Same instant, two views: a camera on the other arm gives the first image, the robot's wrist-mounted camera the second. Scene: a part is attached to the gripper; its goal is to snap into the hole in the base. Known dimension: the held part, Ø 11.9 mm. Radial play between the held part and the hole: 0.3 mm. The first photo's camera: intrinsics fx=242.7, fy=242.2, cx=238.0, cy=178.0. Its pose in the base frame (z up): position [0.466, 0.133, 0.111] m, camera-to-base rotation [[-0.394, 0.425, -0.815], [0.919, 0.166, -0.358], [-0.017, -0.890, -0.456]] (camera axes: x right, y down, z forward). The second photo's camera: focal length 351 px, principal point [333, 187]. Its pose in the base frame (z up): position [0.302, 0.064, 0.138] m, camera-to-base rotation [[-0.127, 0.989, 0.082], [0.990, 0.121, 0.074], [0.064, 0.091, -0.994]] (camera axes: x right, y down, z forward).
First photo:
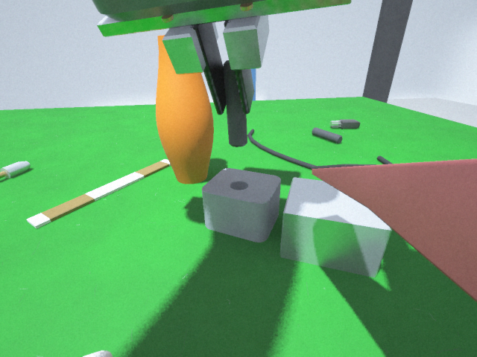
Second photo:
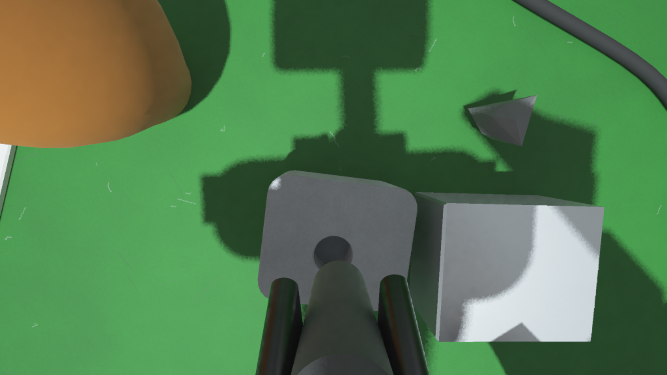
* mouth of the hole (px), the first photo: [239, 185]
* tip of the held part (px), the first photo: [238, 145]
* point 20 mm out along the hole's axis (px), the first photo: [238, 158]
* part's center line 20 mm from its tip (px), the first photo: [236, 113]
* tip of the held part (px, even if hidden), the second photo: [338, 284]
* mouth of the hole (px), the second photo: [333, 255]
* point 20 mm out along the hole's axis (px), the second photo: [338, 277]
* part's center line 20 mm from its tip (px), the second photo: [339, 314]
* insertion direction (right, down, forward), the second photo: [-0.06, -0.09, 0.99]
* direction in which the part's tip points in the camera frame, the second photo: [0.01, 0.01, 1.00]
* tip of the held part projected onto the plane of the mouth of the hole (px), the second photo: [331, 251]
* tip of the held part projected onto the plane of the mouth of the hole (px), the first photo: [239, 184]

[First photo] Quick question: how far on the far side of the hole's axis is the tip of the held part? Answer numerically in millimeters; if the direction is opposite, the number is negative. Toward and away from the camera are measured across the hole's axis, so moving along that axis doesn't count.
1.4

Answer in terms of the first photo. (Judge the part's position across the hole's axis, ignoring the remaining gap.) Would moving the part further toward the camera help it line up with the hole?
Yes

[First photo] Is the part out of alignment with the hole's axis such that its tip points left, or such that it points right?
right

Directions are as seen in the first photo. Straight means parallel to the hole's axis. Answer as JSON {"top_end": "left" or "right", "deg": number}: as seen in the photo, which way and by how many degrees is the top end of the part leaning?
{"top_end": "left", "deg": 2}

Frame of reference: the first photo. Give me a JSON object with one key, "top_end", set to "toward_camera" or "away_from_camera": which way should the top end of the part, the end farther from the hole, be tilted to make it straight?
{"top_end": "toward_camera"}

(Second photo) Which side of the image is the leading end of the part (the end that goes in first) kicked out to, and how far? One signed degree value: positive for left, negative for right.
-3°
